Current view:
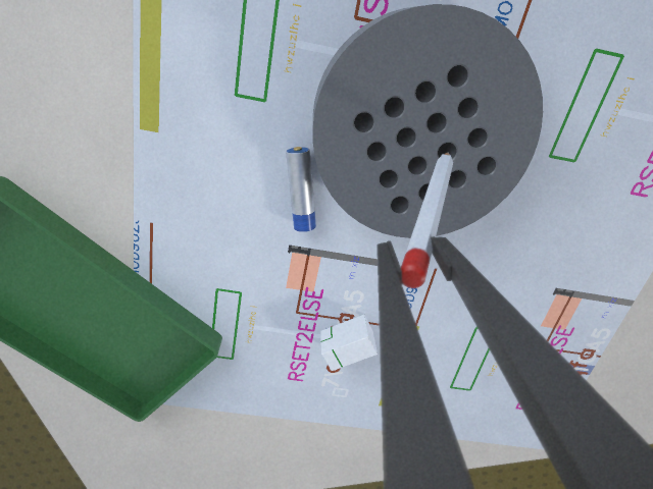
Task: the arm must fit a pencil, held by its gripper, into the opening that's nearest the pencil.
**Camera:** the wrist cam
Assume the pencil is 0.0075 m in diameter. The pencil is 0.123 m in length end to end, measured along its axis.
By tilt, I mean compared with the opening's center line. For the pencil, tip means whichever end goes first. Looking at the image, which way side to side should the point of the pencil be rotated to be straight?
Left
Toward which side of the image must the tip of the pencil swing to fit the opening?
Left
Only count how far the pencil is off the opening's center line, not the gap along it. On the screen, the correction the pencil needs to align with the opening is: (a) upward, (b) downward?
(b) downward
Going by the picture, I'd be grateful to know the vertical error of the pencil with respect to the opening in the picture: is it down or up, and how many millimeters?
Up, 3.2 mm
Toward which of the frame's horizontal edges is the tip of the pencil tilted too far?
Toward the top edge
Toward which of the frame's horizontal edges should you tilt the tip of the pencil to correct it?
Toward the bottom edge
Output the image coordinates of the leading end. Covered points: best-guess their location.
(447, 153)
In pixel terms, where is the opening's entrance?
(447, 152)
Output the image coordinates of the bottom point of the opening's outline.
(446, 161)
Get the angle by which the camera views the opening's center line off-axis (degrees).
21.8
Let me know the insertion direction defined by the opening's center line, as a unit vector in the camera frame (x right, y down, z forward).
[-0.02, -0.47, 0.88]
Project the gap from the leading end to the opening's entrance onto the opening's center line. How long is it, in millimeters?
13.6 mm
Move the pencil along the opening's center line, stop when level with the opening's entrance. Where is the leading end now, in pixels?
(440, 146)
